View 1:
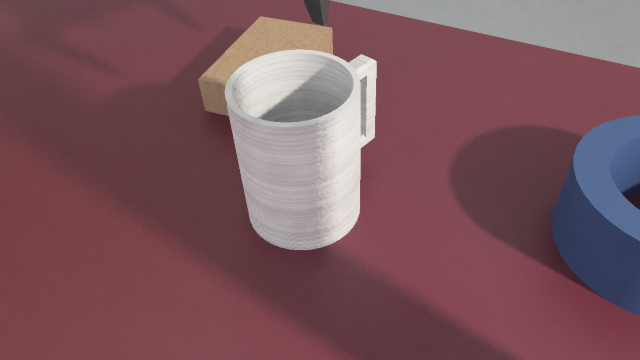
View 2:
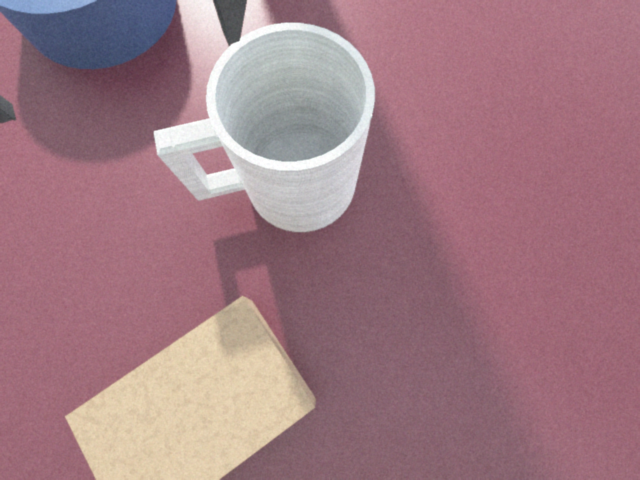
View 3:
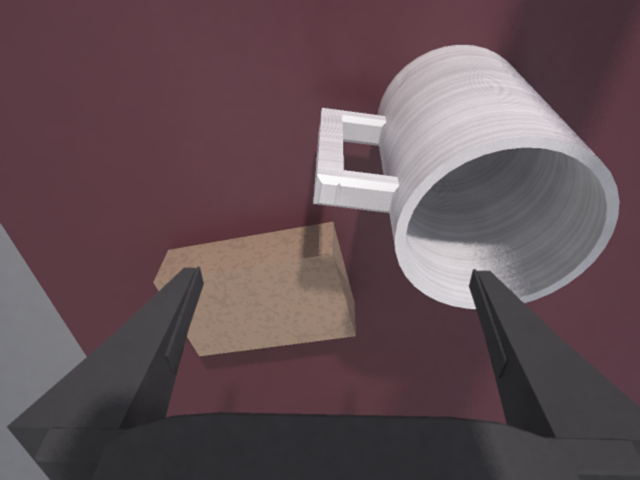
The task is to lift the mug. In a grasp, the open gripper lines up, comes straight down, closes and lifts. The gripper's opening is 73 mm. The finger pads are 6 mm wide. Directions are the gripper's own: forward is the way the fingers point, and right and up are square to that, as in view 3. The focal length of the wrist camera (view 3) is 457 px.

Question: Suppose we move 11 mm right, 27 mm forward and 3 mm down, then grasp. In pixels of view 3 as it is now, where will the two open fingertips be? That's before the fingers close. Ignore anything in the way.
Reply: (256, 226) and (483, 227)

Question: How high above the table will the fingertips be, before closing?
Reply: 94 mm

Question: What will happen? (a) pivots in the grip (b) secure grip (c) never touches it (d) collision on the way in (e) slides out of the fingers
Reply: c

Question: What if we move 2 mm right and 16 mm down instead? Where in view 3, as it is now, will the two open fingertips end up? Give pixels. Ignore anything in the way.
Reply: (217, 315) and (466, 318)

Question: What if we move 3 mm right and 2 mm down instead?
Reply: (213, 279) and (480, 282)
